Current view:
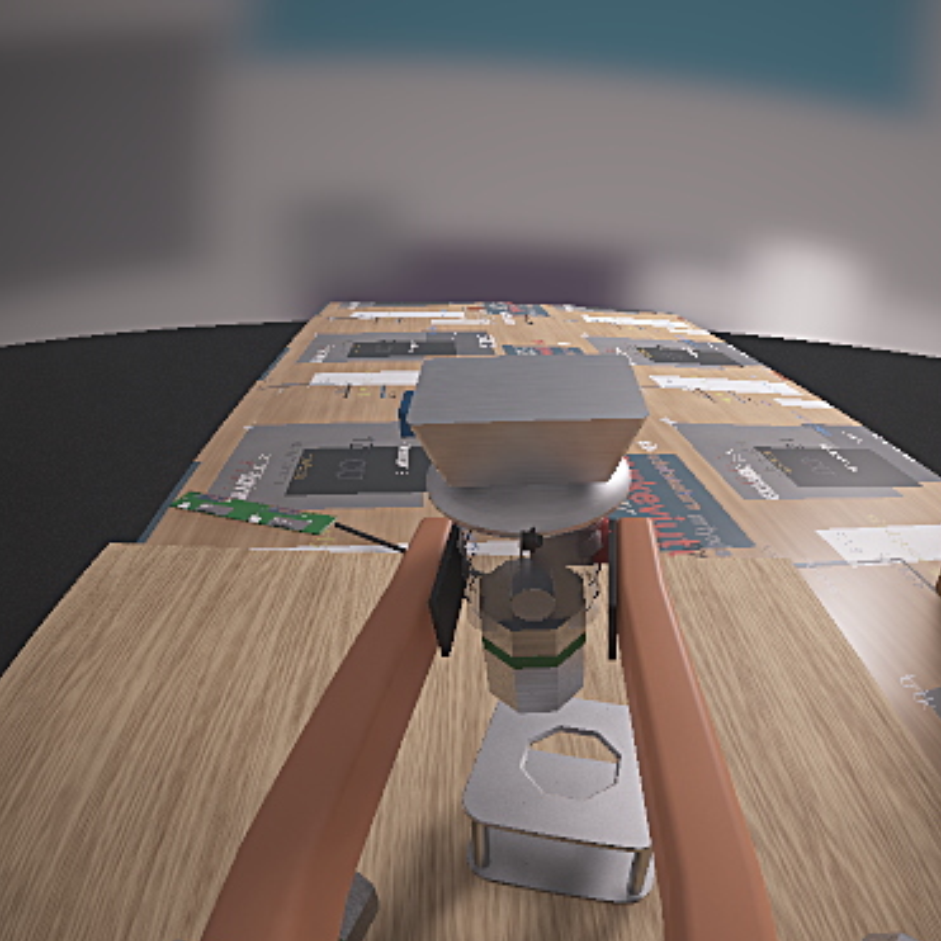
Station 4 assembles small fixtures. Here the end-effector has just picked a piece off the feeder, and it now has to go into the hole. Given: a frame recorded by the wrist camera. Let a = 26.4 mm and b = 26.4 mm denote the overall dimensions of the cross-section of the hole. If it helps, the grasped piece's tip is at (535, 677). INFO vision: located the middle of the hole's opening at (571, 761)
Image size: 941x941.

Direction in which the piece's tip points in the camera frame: [-0.05, 0.80, 0.59]
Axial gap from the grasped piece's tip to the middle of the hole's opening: 29.4 mm
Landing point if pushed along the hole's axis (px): (532, 751)
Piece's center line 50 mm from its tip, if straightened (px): (544, 511)
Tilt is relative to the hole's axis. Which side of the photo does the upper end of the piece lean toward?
The left.
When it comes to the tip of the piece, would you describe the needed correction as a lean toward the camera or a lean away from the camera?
Toward
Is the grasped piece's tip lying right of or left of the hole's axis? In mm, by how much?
Left, 11.7 mm
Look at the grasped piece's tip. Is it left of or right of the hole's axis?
Left
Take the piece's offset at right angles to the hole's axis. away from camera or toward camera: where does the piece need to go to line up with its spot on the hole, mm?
toward camera, 2.8 mm
